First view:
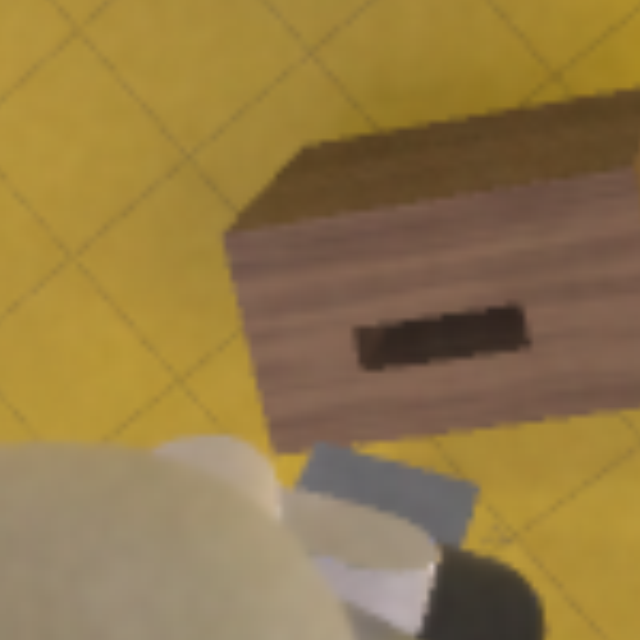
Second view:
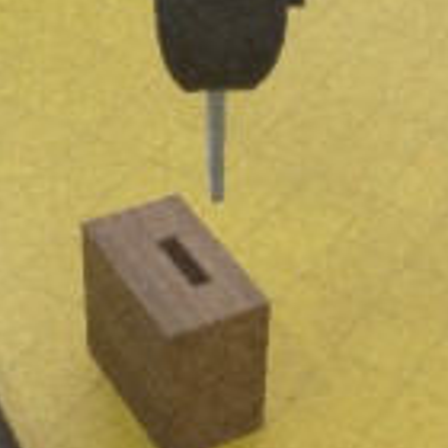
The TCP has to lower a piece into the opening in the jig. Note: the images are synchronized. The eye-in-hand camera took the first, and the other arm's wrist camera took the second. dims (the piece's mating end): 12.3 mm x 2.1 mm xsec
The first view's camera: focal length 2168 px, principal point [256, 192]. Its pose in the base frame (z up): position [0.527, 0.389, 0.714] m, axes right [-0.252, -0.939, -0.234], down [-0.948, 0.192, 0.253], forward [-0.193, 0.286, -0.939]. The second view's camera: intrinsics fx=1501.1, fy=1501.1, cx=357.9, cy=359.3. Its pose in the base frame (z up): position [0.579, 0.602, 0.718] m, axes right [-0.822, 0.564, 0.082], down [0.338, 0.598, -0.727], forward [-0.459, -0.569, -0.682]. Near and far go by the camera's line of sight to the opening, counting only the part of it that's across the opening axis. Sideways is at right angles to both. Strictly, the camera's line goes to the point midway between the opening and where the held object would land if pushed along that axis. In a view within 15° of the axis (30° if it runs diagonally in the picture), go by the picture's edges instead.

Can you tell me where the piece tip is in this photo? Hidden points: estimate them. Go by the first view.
[396, 474]
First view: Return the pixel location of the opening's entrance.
[440, 338]
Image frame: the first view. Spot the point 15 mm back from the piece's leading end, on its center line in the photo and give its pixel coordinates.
[362, 558]
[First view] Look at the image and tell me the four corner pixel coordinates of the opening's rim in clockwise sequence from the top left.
[351, 328], [521, 303], [531, 348], [361, 372]
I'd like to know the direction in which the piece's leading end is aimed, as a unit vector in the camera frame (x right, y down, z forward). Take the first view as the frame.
[0.21, -0.25, 0.95]
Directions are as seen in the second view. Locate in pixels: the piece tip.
[214, 181]
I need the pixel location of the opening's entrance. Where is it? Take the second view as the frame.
[184, 261]
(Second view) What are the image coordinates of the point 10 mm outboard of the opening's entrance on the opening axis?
[184, 215]
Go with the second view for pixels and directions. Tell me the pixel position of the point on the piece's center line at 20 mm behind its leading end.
[215, 77]
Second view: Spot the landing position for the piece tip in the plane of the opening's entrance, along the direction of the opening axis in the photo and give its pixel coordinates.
[213, 258]
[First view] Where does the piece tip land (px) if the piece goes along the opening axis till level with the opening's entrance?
[431, 397]
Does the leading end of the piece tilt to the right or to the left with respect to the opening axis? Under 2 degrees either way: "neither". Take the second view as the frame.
neither
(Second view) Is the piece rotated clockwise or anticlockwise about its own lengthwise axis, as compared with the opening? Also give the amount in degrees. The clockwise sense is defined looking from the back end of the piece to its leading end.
Clockwise, 24 degrees
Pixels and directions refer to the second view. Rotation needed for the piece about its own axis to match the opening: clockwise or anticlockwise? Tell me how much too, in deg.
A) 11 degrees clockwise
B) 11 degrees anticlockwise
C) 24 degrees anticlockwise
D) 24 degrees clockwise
C
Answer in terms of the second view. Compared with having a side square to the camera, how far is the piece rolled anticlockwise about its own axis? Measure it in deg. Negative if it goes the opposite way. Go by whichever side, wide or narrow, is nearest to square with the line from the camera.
4
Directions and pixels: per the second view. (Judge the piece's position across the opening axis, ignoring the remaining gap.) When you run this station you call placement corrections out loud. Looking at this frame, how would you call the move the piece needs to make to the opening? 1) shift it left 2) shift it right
1
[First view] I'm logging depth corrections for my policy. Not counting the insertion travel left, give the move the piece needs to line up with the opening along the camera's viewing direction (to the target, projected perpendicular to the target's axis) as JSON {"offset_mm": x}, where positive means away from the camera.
{"offset_mm": -4.9}
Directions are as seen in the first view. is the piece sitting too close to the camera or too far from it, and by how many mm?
too far from the camera, 4.9 mm
